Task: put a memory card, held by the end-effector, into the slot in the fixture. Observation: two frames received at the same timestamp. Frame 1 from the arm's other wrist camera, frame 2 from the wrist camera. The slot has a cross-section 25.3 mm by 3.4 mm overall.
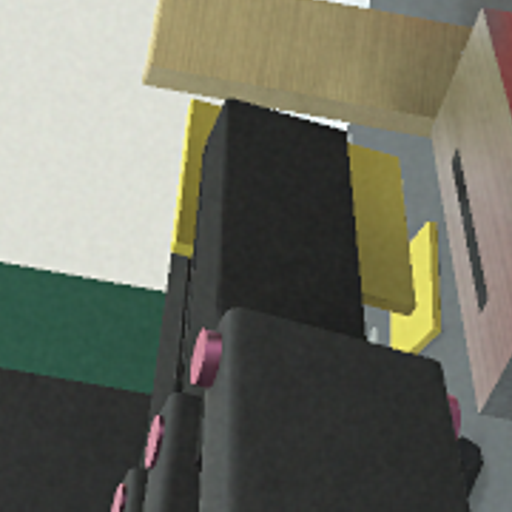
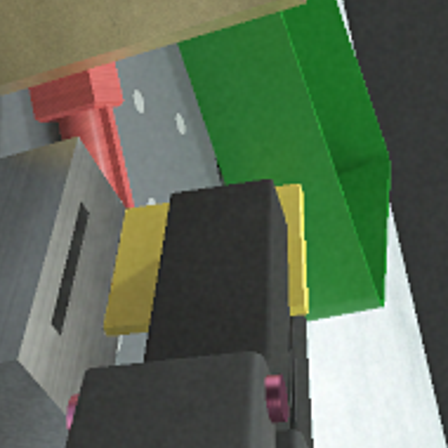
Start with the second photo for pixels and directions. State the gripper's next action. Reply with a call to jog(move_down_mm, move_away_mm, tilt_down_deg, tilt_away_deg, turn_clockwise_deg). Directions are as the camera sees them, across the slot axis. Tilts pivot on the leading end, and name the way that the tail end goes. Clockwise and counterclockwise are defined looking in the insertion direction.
jog(-2.3, 2.1, -5, -5, -1)
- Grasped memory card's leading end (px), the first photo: [404, 231]
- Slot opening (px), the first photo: [468, 224]
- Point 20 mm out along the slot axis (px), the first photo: [328, 198]
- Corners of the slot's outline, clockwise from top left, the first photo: [458, 146], [488, 298], [480, 314], [451, 161]
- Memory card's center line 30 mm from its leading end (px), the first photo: [195, 173]
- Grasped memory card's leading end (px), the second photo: [116, 268]
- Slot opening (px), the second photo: [71, 264]
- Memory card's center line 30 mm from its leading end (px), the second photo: [291, 245]
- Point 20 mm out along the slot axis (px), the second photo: [175, 239]
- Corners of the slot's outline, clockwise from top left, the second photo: [80, 201], [89, 213], [60, 336], [50, 323]
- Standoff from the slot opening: 9.4 mm
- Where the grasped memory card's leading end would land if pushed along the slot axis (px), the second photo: [67, 279]
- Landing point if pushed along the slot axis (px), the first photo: [471, 243]
